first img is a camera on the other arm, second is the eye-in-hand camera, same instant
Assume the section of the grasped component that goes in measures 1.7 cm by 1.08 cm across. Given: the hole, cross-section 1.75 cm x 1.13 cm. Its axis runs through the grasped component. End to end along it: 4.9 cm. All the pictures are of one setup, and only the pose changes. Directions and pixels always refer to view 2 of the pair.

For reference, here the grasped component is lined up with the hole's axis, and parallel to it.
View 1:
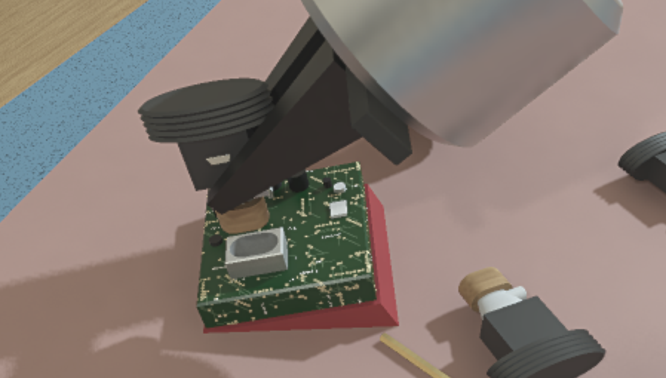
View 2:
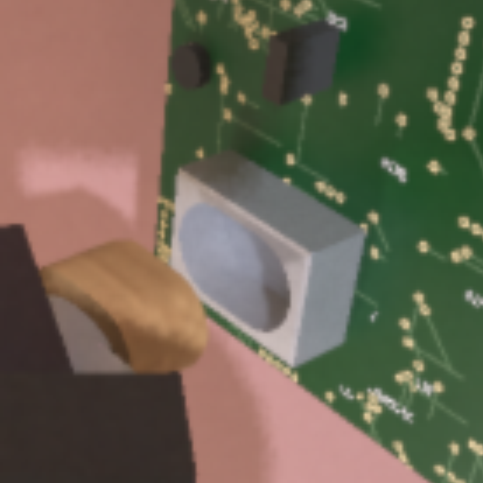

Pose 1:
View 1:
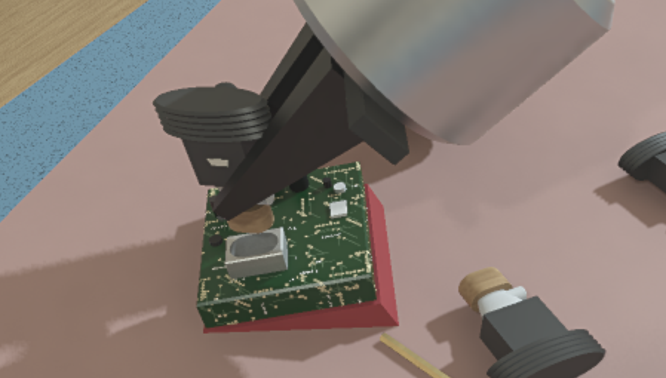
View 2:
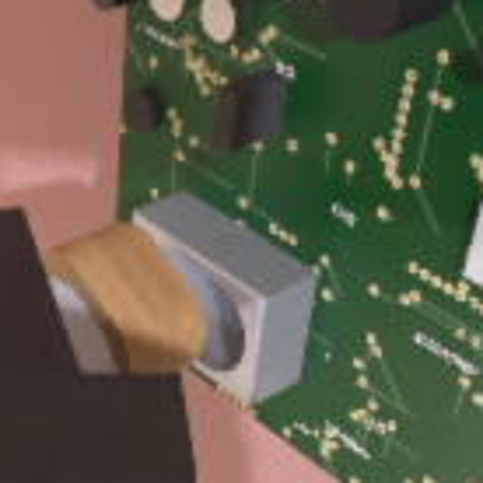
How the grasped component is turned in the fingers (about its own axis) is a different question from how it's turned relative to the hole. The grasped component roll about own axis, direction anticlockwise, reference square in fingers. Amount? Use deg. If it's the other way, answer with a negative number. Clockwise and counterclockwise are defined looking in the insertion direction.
-24
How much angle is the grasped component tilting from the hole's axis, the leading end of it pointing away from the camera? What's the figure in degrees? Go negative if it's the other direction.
0
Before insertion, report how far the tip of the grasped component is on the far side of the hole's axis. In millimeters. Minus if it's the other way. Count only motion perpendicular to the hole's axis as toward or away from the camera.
-4.0
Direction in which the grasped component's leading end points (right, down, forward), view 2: [0.82, -0.37, 0.44]

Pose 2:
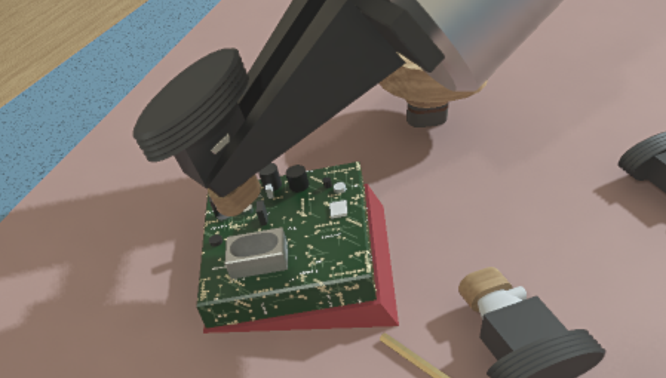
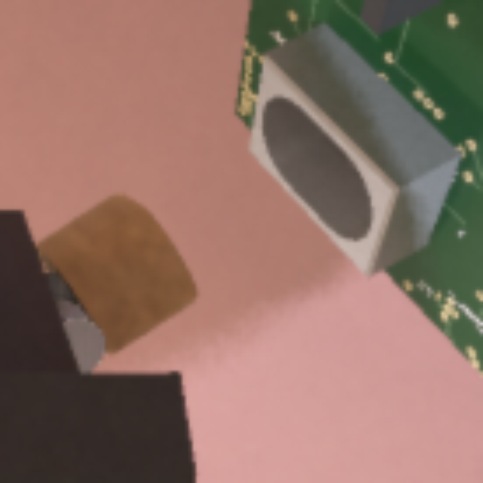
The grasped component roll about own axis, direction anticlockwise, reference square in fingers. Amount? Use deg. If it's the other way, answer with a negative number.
+23
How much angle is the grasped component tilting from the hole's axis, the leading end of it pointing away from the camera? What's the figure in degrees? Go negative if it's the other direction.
-12
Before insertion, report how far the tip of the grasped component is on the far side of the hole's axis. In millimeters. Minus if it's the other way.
-1.8
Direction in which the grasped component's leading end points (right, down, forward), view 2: [0.84, -0.54, -0.01]

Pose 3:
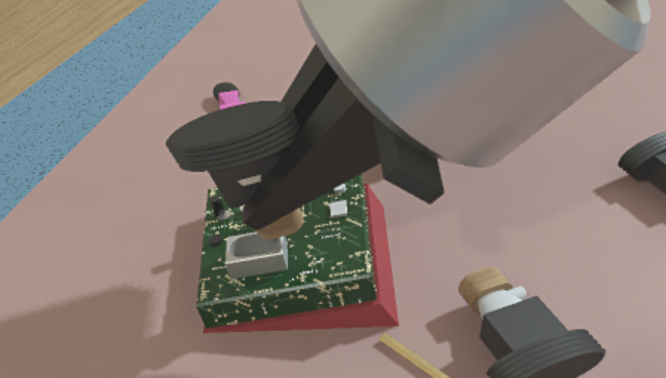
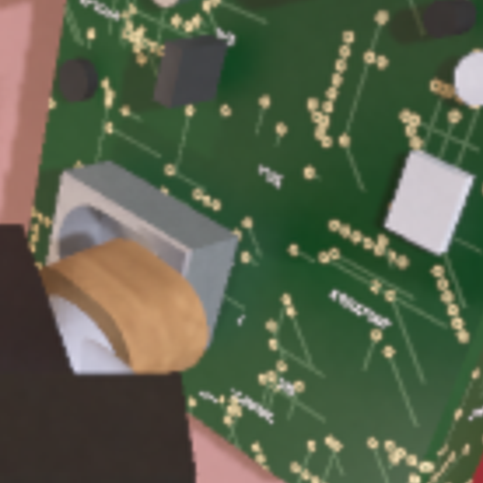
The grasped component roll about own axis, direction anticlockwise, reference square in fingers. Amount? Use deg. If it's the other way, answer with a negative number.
0
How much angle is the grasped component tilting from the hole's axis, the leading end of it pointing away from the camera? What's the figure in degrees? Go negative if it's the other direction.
-11
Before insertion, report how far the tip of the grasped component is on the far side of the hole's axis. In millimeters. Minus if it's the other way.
-9.9
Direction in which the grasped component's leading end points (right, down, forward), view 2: [0.83, -0.37, 0.42]
